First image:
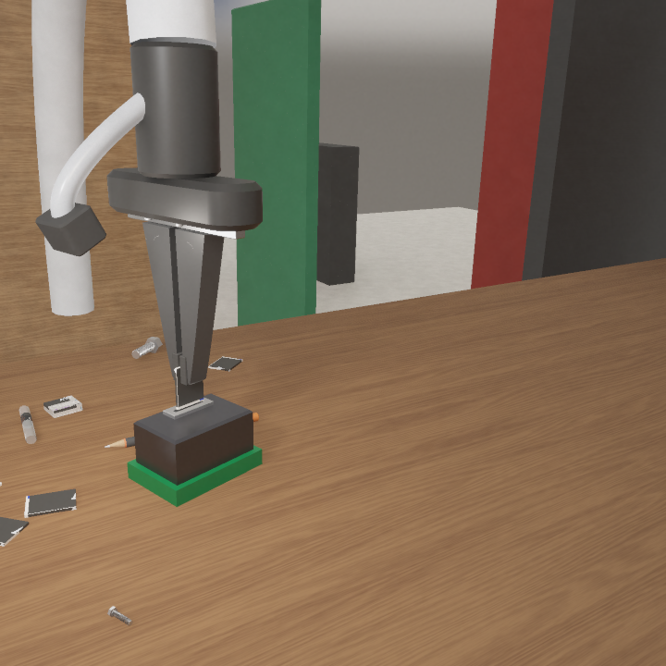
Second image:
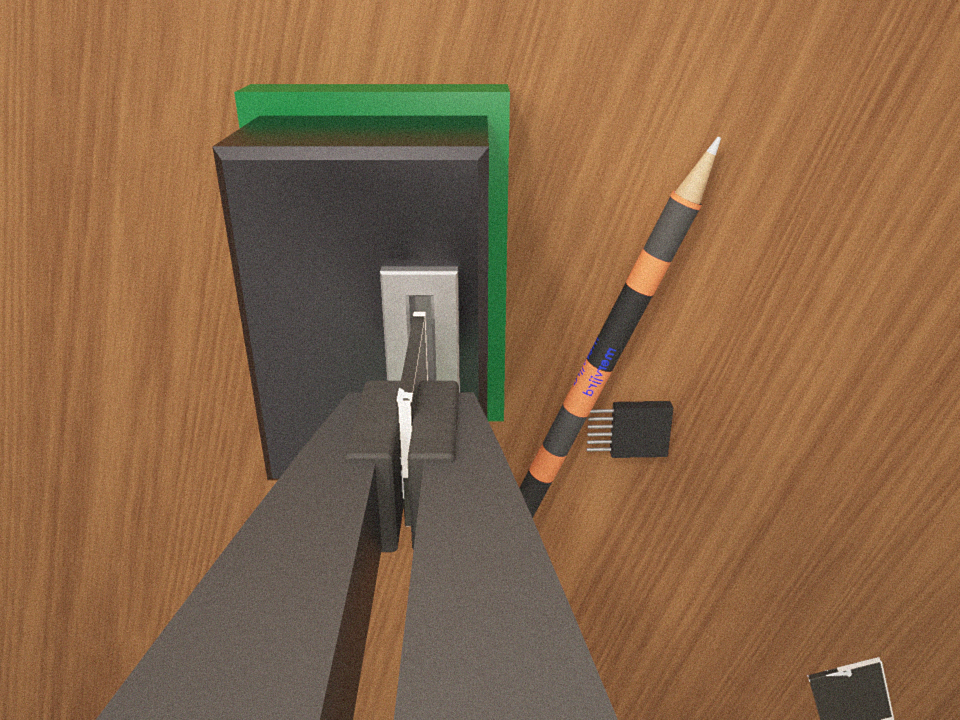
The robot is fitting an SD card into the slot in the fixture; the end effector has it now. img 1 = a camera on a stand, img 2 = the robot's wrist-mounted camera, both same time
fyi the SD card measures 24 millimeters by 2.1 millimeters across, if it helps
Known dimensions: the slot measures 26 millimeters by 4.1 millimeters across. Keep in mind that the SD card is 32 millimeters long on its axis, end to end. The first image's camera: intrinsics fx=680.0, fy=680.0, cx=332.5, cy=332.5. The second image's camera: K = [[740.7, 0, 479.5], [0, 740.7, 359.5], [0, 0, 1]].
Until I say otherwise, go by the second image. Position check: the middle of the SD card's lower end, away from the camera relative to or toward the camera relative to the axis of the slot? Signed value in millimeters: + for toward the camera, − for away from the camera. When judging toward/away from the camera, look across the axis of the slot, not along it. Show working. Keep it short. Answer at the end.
The second image: leading end at (422, 368), slot at (422, 360)
The first image: leading end at (190, 404), slot at (188, 405)
Let g be the gap along the axis, d the offset away from the second image's camera, and s the offset to the right in the second image
s ≈ 0.2 mm
In the second image it looks 1.5 mm out along the axis: 0.47 g + 0.88 d = 1.5
In the first image it looks 0.5 mm out along the axis: 0.91 g + 0.19 d + 0.36 s = 0.5
Solving: g = 0.1 mm, d = 1.6 mm
So: -1.6
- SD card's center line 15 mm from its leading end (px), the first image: (189, 386)
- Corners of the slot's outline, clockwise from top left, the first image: (172, 410), (200, 399), (204, 401), (175, 411)
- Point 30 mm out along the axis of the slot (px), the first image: (186, 367)
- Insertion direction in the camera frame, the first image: [-0.02, 0.95, 0.31]
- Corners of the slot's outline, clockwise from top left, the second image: (408, 297), (430, 297), (434, 417), (414, 417)
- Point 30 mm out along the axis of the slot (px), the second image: (409, 449)
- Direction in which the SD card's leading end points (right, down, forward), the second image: [0.00, -0.47, 0.89]
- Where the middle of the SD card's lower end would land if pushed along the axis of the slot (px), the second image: (422, 367)
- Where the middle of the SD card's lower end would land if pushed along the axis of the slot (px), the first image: (190, 404)
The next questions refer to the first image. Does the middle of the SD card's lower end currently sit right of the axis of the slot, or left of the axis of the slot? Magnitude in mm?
Right, 1.4 mm
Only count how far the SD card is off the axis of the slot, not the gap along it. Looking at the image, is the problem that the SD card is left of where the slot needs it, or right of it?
It's right of it.
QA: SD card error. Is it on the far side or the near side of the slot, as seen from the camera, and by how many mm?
Far side, 0.9 mm
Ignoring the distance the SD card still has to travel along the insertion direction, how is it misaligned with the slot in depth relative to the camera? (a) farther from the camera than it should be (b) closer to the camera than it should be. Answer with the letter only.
a
